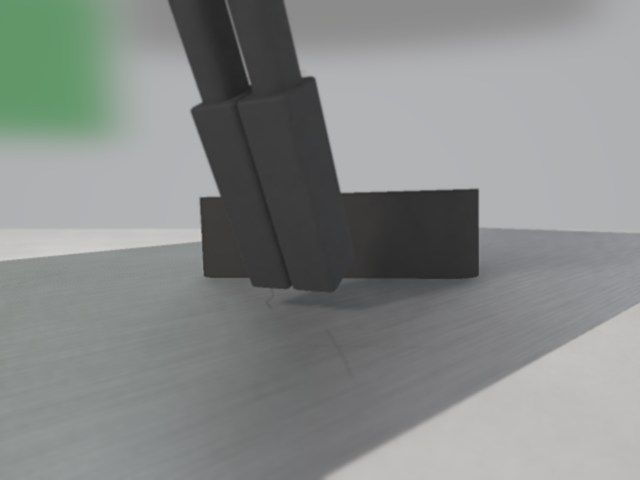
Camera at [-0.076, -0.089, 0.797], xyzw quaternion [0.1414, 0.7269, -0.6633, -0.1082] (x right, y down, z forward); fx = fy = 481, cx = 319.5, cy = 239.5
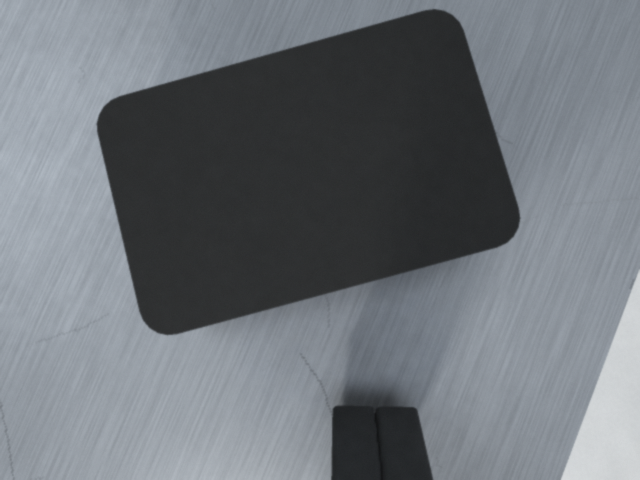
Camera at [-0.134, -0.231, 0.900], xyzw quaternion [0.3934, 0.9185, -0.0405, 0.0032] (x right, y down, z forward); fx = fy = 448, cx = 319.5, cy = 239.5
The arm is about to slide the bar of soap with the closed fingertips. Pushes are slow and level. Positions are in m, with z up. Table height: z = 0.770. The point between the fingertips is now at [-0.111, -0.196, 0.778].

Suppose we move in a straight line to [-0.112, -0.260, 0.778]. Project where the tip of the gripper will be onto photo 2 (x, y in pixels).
[205, 253]

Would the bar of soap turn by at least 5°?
Yes
